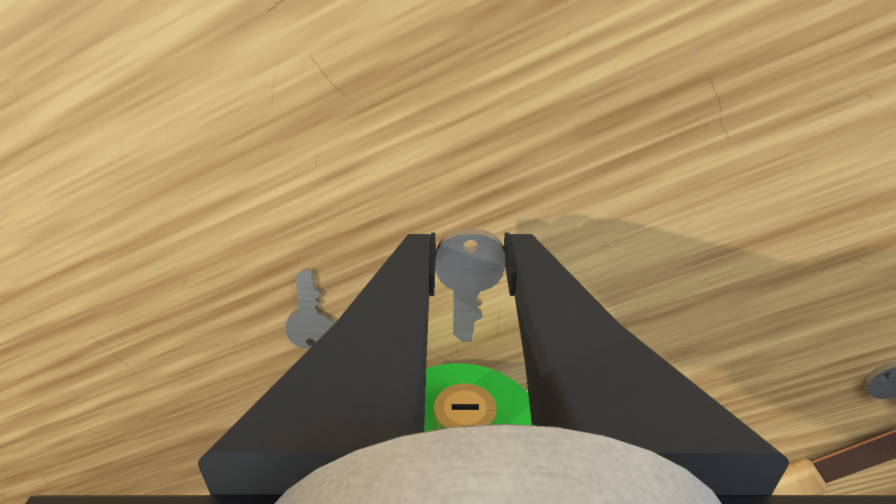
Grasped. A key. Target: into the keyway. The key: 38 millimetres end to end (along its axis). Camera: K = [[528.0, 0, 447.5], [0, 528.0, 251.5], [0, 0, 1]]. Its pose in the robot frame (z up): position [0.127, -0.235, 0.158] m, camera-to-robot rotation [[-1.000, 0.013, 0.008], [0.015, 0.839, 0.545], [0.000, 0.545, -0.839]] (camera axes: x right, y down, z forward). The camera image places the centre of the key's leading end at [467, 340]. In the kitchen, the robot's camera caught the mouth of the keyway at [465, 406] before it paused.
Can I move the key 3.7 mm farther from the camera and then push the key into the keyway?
Yes. It's already straight, so go ahead.
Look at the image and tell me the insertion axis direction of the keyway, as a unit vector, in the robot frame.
[0.02, 1.00, 0.00]
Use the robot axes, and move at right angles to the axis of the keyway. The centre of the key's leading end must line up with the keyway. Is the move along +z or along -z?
-z
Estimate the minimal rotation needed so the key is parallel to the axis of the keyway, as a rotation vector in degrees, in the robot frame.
[0, 0, 0]
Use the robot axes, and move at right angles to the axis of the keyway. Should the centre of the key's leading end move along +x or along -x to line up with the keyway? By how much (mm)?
-x, 0.2 mm
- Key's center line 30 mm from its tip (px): [470, 256]
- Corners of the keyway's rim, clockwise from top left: [451, 403], [478, 404], [479, 409], [451, 409]
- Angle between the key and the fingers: 90.5°
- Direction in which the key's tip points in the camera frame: [-0.01, 0.84, 0.54]
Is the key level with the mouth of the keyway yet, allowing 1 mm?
No
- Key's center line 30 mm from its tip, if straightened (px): [469, 257]
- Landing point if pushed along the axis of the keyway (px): [465, 415]
